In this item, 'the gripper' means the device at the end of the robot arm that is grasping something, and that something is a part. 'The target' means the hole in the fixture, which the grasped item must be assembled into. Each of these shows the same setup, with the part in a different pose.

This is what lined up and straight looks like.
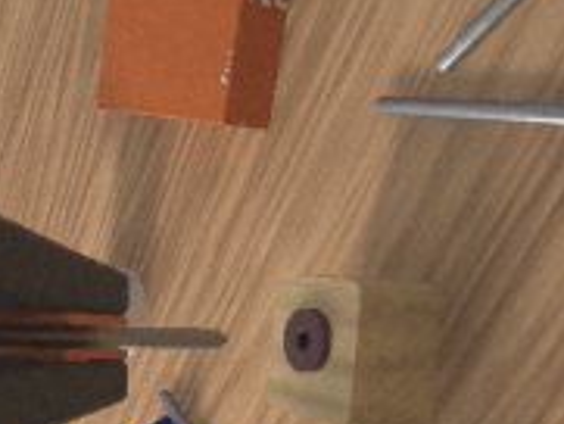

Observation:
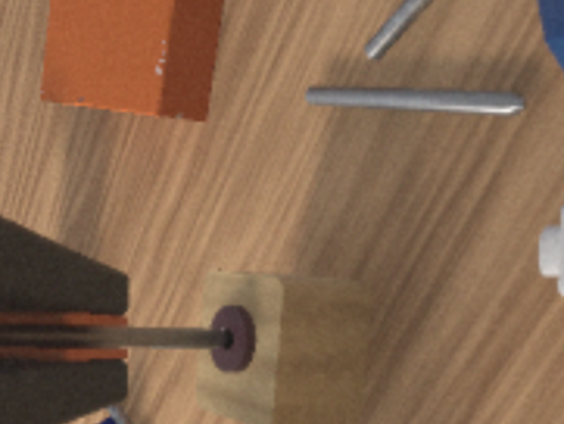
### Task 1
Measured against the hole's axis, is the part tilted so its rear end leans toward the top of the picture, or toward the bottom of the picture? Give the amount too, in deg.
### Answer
0°

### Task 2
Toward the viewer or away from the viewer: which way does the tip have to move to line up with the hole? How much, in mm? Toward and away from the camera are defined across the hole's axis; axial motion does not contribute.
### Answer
0.0 mm

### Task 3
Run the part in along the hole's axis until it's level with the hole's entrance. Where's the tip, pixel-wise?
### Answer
(227, 338)

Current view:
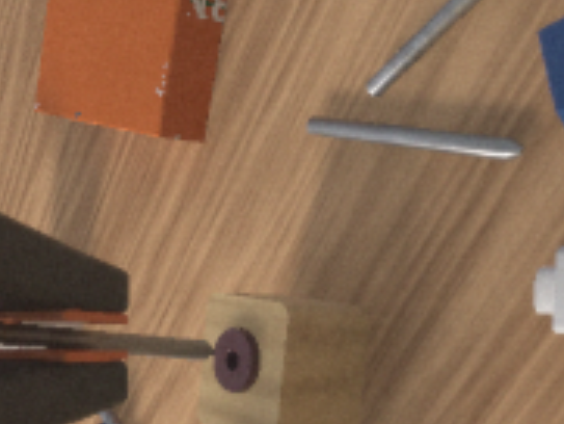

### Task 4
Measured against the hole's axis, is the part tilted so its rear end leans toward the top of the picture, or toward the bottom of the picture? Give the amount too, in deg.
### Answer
3° up

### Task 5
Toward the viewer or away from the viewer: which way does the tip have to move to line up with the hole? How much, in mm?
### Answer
2.8 mm away

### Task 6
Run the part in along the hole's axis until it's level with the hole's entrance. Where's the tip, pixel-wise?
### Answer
(239, 351)

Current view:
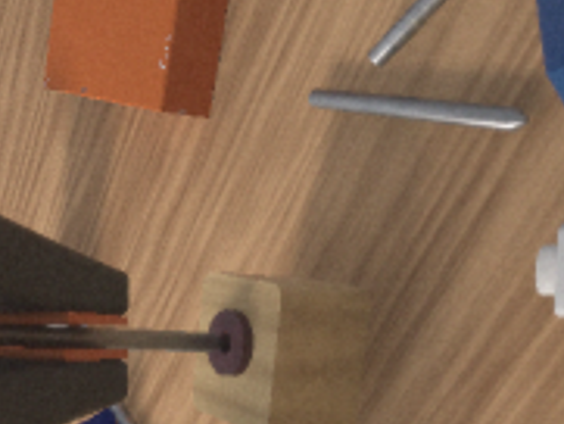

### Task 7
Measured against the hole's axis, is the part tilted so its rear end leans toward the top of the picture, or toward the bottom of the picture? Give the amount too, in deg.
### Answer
1° up

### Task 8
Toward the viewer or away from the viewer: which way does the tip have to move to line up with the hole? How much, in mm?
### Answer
1.1 mm toward

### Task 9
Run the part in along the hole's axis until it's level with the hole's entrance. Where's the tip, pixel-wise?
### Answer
(221, 343)
